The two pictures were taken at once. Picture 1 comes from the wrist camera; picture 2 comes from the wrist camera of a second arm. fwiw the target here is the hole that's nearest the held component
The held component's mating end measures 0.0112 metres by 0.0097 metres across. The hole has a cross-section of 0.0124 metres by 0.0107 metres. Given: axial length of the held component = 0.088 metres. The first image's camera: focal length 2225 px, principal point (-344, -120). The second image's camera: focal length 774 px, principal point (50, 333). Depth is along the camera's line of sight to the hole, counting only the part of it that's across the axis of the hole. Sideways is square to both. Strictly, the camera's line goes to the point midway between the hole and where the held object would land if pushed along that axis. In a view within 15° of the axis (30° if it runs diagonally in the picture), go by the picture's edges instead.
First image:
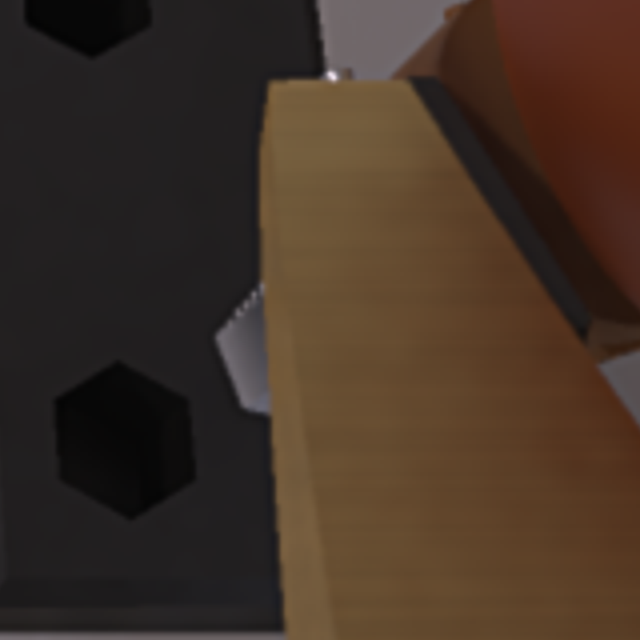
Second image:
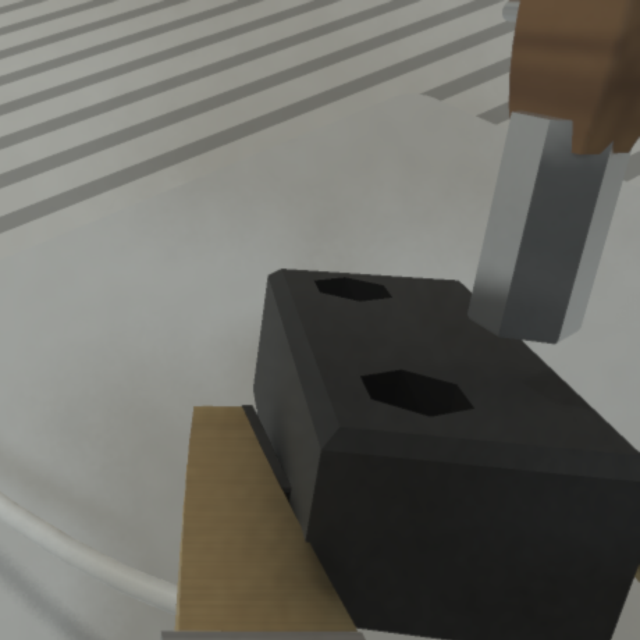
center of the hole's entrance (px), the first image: (124, 439)
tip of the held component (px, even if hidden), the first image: (287, 354)
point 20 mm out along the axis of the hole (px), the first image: (182, 390)
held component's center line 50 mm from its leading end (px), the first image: (511, 198)
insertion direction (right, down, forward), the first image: [-0.01, 0.40, 0.92]
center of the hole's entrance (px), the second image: (414, 391)
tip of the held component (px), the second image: (521, 325)
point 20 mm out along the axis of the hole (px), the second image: (452, 217)
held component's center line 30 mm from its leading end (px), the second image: (592, 42)
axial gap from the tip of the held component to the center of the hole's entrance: 7 mm
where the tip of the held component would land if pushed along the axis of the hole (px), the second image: (506, 381)
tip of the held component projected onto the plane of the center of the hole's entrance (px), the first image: (263, 372)

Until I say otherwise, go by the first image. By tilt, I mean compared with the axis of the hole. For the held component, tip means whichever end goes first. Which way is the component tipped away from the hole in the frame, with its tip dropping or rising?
rising

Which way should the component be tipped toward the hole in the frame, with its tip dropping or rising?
dropping

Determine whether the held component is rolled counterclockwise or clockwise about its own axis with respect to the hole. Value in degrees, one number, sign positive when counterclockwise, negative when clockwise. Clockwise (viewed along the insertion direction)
17

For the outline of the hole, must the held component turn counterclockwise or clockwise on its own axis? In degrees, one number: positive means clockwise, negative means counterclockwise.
17

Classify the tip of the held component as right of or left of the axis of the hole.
right

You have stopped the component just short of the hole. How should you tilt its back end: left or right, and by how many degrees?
Right, 2°

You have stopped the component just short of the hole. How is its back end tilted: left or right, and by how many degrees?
Left, 2°

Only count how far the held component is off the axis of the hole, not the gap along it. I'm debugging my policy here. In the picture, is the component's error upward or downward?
Upward

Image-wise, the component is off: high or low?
High

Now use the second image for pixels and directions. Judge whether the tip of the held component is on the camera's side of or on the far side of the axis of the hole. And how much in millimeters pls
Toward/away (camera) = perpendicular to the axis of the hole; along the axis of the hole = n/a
far side, 9 mm
